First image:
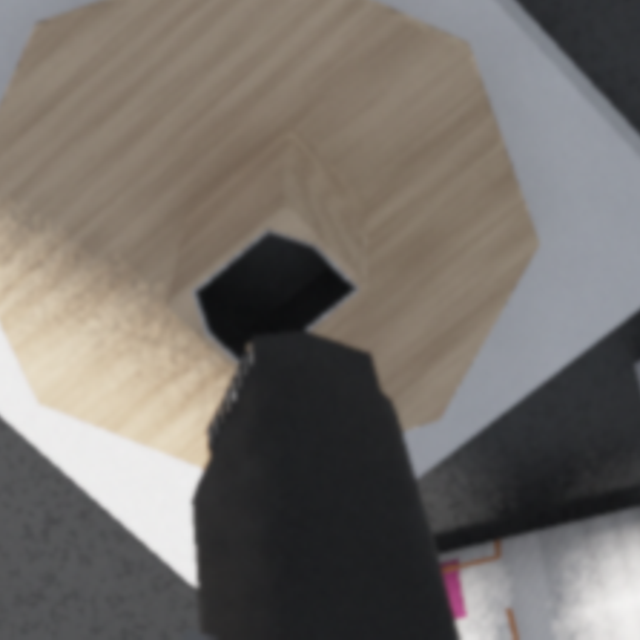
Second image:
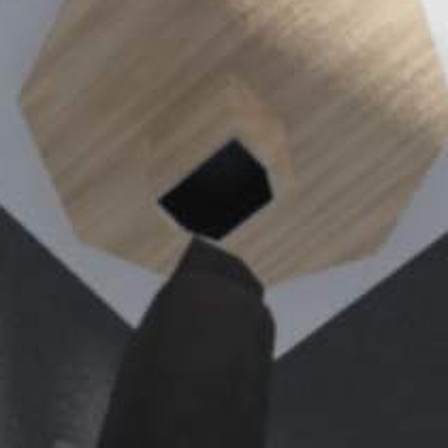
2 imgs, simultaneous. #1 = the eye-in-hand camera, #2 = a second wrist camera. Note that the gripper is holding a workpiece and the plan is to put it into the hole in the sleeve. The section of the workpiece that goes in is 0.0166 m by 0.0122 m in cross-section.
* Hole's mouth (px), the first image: (267,296)
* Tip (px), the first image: (283,399)
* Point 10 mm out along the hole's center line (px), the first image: (263,343)
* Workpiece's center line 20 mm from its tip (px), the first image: (305,530)
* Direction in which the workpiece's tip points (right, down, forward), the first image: [-0.15, -0.33, 0.93]
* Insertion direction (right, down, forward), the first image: [-0.01, -0.31, 0.95]
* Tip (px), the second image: (207,298)
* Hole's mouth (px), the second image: (220,195)
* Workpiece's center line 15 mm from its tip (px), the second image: (193,367)
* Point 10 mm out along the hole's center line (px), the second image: (223,229)
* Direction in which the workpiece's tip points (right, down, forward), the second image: [0.13, -0.29, 0.95]
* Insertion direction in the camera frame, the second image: [-0.01, -0.31, 0.95]
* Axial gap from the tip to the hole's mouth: 24 mm
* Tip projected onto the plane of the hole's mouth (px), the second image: (203,207)
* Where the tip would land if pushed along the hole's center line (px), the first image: (290,279)

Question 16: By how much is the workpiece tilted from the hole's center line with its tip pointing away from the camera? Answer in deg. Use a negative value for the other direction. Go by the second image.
2

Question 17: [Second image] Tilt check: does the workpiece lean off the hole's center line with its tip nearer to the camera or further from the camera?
Further

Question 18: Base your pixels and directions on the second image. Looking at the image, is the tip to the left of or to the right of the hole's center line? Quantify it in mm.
3 mm left

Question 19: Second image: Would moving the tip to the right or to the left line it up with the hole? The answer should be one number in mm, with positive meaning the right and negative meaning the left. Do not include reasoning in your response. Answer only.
3

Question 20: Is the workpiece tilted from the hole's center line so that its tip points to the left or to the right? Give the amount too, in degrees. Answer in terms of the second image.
8 deg right

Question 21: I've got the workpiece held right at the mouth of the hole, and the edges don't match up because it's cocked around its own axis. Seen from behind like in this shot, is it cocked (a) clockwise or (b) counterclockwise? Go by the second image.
b

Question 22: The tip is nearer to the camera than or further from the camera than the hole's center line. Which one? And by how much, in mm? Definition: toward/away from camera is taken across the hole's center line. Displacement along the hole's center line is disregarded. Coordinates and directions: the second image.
2 mm further

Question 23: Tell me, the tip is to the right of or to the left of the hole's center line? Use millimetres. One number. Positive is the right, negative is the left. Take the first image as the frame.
2
